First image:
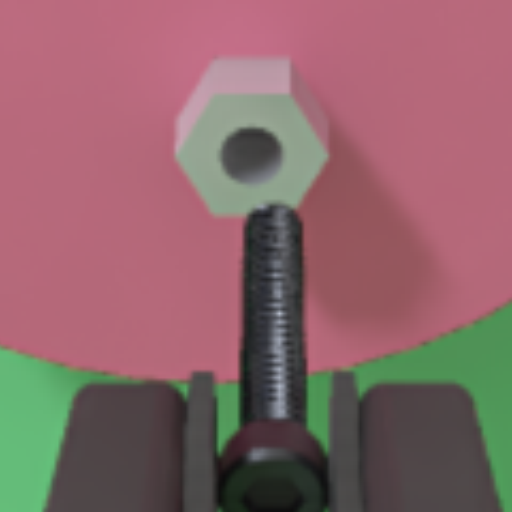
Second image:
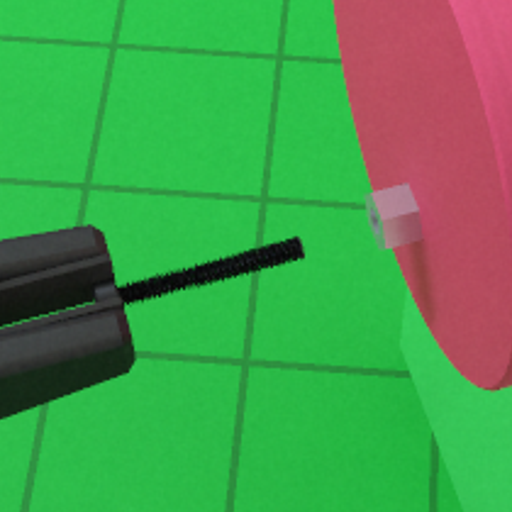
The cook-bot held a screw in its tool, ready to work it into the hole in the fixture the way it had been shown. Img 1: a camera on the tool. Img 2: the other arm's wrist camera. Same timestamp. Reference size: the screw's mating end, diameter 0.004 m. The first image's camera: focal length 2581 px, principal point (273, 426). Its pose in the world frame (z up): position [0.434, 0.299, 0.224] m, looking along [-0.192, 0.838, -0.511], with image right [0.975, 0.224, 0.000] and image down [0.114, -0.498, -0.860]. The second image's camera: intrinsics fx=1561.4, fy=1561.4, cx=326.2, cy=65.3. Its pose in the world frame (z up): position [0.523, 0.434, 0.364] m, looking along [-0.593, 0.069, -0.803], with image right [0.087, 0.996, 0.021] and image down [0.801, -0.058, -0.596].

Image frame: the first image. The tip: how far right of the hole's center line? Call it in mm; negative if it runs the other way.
+1.5

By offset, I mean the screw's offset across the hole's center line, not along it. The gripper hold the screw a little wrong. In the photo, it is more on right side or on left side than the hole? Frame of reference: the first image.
Right side

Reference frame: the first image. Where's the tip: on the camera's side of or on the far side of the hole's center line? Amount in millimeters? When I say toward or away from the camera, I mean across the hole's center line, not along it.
camera's side, 0.9 mm

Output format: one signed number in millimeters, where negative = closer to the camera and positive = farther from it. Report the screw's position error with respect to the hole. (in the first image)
-0.9
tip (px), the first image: (273, 227)
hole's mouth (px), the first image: (251, 156)
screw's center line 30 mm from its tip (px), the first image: (273, 470)
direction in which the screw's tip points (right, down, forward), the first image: [0.00, -0.51, 0.86]
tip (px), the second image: (301, 247)
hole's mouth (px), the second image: (375, 221)
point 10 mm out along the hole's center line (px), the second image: (315, 237)
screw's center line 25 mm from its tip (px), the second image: (146, 289)
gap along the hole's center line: 12.8 mm
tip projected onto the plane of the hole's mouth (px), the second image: (378, 226)
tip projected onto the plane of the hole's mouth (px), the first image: (273, 145)

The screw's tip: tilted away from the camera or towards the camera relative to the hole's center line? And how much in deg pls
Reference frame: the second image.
0°

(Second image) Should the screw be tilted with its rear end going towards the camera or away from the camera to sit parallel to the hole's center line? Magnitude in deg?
0°
